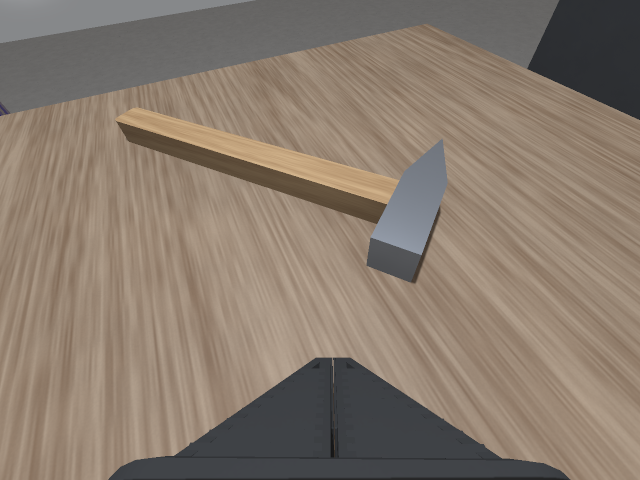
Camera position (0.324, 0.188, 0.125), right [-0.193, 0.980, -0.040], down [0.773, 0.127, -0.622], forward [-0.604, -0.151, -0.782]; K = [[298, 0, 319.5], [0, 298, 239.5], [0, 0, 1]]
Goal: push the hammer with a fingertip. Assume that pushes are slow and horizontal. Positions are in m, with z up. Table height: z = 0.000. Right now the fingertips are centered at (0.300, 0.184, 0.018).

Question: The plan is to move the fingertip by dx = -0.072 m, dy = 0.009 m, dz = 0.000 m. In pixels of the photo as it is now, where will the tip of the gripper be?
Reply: (376, 224)

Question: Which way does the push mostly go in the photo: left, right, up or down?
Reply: up

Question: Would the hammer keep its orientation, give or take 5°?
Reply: Yes

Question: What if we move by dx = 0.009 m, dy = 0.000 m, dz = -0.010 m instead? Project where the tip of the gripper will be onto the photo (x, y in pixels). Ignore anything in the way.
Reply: (329, 417)
